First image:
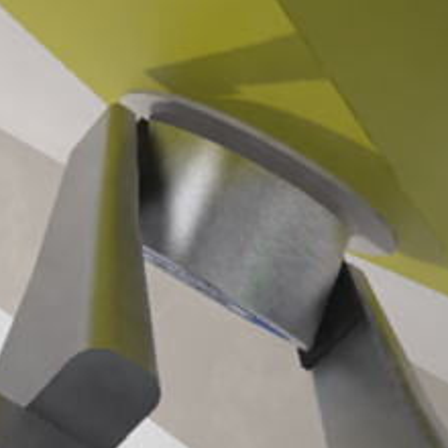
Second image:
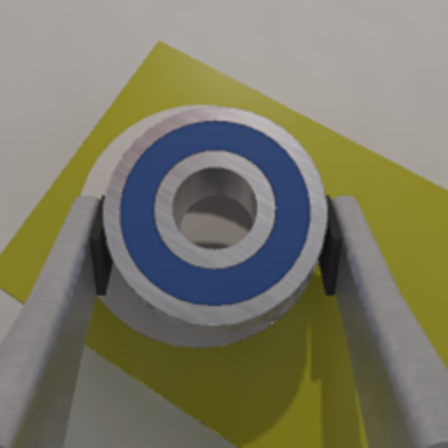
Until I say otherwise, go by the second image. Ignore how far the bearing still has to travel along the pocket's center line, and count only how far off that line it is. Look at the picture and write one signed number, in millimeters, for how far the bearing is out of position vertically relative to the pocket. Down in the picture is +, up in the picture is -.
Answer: +5 mm

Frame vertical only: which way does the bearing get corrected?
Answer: Toward the top

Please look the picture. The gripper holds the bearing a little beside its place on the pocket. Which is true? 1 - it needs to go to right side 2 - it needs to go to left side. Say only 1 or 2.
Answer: 2

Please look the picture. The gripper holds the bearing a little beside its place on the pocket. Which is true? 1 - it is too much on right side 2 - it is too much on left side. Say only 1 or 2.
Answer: 1
